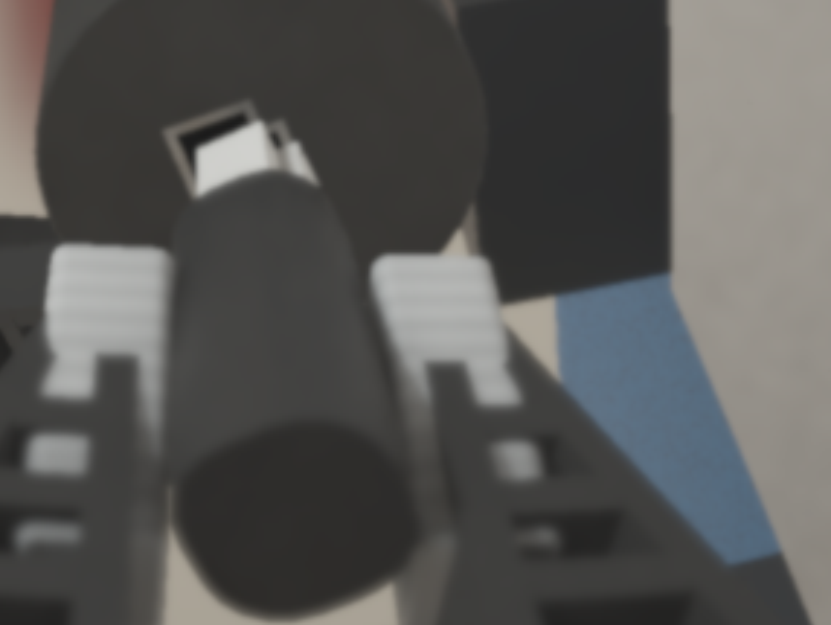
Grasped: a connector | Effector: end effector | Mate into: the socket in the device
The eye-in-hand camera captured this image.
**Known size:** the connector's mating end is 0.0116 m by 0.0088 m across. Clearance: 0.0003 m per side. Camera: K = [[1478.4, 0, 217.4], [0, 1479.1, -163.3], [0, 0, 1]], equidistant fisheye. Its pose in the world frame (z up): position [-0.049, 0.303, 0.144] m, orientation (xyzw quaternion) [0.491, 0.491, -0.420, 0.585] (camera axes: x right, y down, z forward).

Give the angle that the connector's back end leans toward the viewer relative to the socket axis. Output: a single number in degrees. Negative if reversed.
+8
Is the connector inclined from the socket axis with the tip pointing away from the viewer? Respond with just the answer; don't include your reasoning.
yes
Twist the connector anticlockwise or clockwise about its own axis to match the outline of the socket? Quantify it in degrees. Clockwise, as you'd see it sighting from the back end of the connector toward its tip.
clockwise, 4 deg
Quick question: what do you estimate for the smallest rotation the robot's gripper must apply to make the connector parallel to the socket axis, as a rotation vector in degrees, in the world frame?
[0, 0, -8]
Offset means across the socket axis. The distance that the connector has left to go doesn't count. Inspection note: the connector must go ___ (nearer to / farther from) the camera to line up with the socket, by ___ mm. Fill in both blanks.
Farther from, 2 mm
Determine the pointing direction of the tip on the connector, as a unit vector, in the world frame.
[0.02, -1.00, 0.03]
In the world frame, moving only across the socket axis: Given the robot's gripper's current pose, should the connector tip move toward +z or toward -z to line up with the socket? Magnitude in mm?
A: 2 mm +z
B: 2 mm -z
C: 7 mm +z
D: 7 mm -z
A
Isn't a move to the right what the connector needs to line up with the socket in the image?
No
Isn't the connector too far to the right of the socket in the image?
Yes
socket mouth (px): x=231, y=173
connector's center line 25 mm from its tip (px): x=268, y=302
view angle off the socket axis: 29 deg
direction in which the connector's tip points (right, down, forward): [-0.02, -0.14, 0.99]
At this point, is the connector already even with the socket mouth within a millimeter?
no
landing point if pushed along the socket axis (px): x=249, y=152
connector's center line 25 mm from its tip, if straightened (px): x=276, y=337
